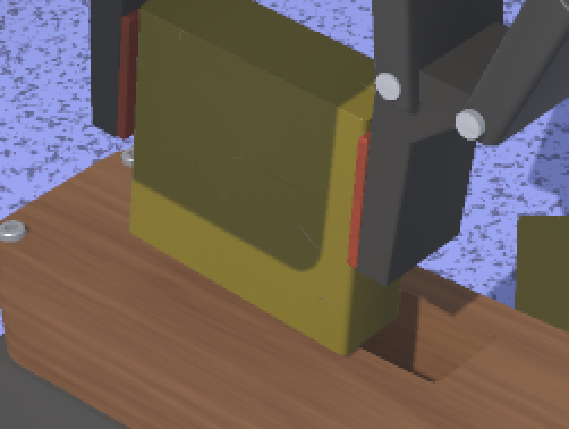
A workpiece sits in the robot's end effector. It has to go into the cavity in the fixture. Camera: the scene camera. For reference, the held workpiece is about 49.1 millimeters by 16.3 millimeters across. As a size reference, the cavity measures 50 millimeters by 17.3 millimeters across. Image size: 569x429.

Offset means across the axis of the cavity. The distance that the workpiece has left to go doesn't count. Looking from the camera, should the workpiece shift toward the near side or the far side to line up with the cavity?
Near side
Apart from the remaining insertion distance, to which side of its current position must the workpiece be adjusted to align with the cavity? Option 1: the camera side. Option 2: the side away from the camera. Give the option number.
1
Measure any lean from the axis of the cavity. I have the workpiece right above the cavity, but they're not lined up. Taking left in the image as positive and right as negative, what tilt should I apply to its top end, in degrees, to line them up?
8.7°
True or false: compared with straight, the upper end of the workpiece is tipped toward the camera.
True
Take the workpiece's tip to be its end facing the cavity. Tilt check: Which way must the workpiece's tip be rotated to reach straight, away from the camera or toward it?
The tip must be rotated 3.2° toward the camera.
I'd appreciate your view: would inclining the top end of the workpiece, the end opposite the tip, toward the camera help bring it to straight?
No
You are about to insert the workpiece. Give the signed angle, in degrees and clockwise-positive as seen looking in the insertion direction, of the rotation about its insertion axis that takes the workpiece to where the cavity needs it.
+3.9°
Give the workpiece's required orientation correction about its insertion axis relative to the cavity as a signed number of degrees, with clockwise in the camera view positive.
3.9°
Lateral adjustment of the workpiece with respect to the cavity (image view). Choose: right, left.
Right
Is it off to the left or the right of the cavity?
left
